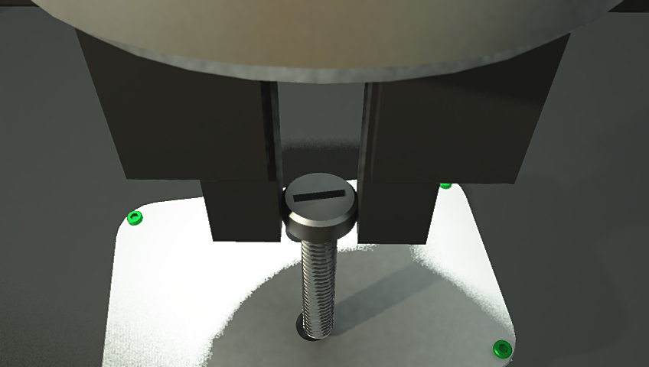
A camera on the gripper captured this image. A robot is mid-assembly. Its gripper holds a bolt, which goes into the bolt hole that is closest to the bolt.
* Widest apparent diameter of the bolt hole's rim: 34 px
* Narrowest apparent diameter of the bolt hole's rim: 33 px
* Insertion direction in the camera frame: [0.01, 0.57, 0.82]

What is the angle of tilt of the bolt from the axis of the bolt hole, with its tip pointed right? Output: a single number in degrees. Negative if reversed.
-1
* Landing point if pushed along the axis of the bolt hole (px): (318, 328)
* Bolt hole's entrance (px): (312, 324)
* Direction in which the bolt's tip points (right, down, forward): [0.00, 0.73, 0.68]

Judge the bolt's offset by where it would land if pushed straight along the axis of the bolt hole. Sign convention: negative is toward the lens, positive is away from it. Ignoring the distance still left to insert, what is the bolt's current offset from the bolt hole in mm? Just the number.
-1.1

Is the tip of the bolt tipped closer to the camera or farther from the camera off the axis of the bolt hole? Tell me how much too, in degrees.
12° closer

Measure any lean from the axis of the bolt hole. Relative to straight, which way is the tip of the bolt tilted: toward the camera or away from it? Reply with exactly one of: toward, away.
toward
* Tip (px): (318, 325)
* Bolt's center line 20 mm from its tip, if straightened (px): (317, 295)
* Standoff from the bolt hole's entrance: 1.9 mm
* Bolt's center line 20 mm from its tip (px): (318, 279)
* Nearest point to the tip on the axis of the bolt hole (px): (312, 321)

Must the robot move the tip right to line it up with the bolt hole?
No

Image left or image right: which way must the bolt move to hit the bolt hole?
Image left
